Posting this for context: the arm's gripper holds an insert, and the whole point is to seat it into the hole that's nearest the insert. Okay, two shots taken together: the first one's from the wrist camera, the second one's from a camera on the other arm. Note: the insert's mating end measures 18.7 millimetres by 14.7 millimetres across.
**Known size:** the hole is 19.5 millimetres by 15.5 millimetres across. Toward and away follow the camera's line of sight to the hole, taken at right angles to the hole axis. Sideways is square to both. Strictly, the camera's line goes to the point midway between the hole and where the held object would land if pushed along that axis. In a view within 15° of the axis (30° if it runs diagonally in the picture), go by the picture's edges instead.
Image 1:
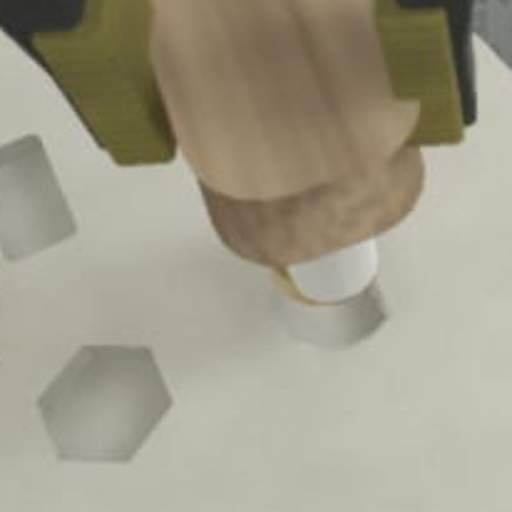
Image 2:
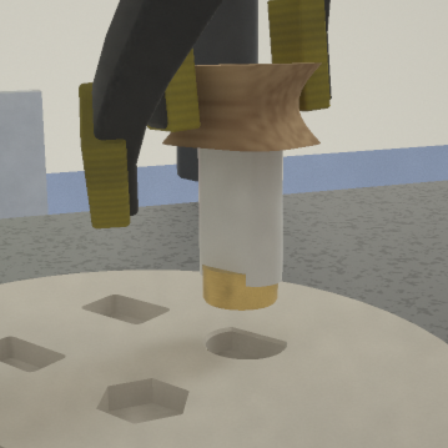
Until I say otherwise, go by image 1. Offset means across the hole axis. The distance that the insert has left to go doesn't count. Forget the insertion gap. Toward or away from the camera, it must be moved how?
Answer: Toward the camera

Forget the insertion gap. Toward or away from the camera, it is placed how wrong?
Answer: Too far away from the camera

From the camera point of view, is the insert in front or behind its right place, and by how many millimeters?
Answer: Behind, 2.1 mm

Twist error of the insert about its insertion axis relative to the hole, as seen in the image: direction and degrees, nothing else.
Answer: clockwise 5°

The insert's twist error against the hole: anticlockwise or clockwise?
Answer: The twist error is clockwise.

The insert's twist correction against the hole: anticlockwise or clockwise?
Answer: The twist correction is anticlockwise.

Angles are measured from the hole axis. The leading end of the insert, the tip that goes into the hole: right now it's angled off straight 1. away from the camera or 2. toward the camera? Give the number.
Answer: 2

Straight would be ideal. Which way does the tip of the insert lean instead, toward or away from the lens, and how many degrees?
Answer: Toward the lens, 2°

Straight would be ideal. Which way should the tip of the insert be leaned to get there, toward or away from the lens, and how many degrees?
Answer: Away from the lens, 2°

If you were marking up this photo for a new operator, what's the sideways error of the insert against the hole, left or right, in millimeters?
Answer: Right, 0.6 mm

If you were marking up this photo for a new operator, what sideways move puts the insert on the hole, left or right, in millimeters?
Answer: Left, 0.6 mm

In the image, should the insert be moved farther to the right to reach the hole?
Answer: No
